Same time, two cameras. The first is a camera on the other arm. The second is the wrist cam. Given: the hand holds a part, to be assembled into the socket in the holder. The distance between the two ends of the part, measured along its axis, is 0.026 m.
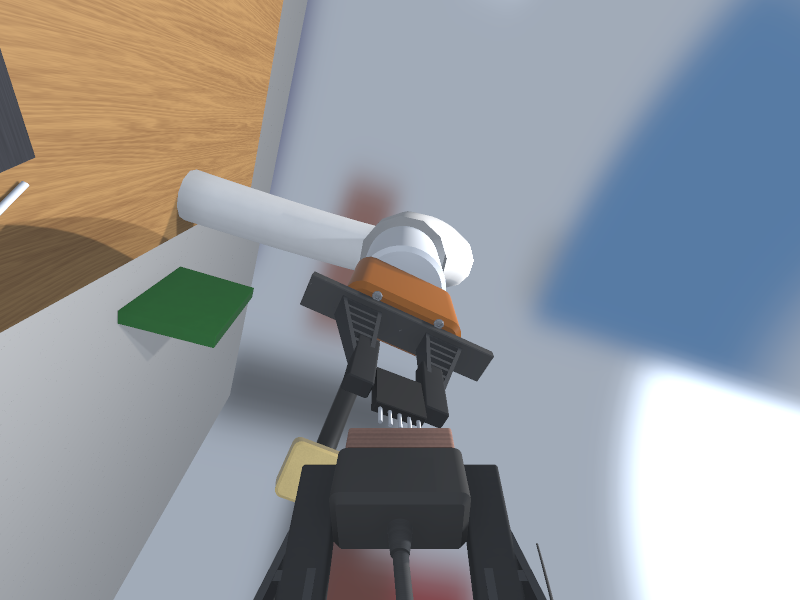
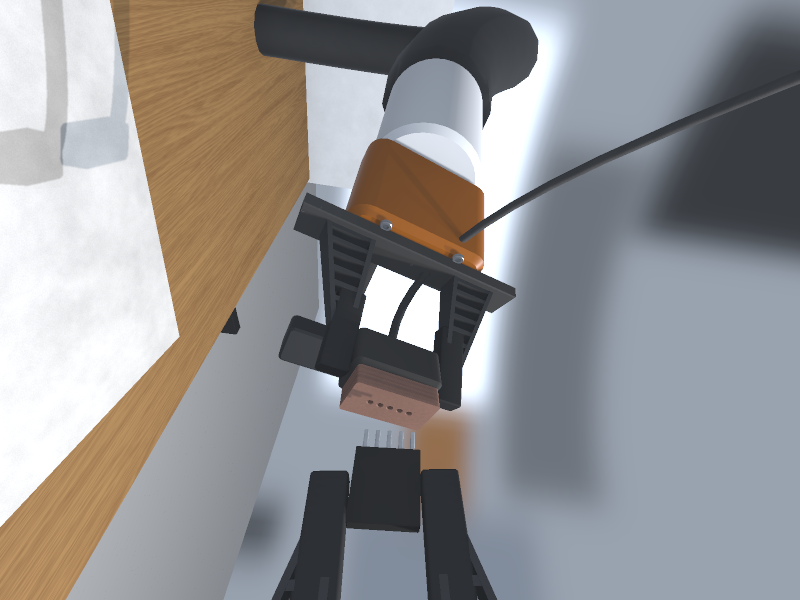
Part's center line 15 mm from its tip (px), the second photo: (386, 481)
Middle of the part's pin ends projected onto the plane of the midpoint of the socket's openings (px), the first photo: (400, 448)
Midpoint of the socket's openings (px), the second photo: (389, 408)
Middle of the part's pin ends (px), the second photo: (389, 431)
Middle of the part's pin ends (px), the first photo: (400, 428)
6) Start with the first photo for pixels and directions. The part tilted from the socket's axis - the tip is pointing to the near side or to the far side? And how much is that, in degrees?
1° to the far side
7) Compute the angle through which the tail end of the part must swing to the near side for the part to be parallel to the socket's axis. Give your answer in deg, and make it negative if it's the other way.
-1
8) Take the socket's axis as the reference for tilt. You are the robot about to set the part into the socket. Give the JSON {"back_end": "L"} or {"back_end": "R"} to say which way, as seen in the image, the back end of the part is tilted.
{"back_end": "L"}
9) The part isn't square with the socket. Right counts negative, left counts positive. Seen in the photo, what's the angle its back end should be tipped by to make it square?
-3°
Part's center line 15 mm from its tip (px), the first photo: (398, 398)
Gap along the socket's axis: 8 mm
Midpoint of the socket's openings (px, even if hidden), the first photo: (399, 448)
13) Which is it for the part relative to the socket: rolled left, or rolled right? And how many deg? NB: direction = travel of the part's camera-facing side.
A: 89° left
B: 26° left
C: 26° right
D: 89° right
C
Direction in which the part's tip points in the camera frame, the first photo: [0.05, 0.39, -0.92]
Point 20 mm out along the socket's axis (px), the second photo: (388, 469)
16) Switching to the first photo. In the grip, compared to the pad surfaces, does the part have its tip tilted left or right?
Right
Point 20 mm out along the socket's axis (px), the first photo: (399, 404)
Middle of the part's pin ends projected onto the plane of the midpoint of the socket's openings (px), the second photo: (390, 408)
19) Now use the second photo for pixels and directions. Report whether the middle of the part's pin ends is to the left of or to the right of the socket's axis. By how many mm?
0 mm
